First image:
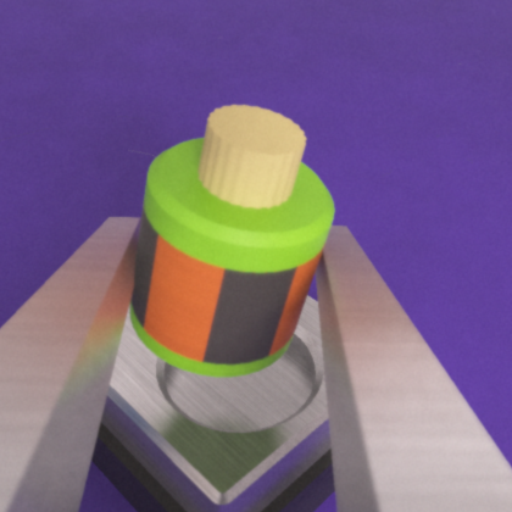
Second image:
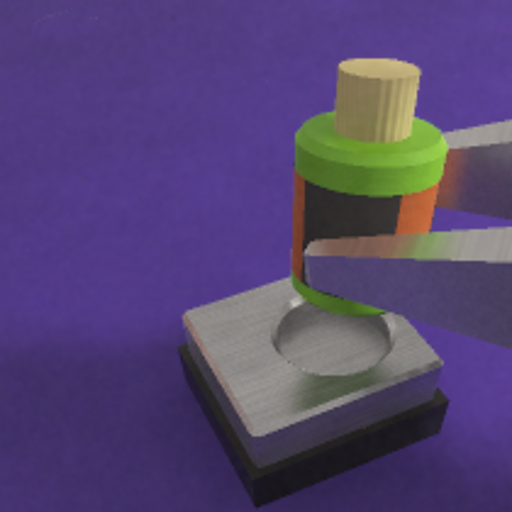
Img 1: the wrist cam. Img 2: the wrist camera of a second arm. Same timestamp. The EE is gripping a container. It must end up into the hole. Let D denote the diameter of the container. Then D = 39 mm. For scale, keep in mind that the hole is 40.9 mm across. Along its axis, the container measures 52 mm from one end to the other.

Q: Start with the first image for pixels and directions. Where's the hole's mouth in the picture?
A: [240, 363]
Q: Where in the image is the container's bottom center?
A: [212, 319]
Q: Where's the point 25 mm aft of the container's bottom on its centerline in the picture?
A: [232, 236]
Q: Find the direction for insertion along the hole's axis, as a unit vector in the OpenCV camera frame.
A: [-0.07, 0.81, 0.59]
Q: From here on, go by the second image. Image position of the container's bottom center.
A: [353, 287]
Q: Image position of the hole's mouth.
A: [333, 330]
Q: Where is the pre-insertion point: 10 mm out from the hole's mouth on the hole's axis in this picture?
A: [334, 305]
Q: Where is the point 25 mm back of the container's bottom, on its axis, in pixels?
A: [364, 195]
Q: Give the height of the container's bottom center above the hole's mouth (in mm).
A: 23.2
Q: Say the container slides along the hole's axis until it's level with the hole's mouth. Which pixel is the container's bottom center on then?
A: [348, 348]
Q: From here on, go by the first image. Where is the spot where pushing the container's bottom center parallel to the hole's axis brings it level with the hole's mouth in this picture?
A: [212, 384]
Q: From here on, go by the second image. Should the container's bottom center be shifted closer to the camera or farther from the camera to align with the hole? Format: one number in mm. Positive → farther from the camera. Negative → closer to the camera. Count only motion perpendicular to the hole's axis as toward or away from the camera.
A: 8.7
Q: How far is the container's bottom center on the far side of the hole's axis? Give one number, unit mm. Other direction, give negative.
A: -8.7
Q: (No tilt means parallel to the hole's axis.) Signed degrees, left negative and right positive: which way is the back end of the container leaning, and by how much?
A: +2°
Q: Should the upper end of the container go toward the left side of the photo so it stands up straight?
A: Yes
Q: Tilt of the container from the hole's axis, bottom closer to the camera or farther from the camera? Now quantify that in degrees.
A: 10 deg closer
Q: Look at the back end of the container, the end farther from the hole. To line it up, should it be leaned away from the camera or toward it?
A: Toward it
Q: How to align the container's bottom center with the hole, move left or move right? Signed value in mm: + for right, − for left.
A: -5.9
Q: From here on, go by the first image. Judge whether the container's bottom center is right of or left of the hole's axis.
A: Left
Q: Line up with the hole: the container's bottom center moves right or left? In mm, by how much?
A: 7.3 mm right
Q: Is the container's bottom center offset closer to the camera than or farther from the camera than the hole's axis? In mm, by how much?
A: 7.5 mm closer
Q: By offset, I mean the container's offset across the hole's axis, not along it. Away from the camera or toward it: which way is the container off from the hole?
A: toward
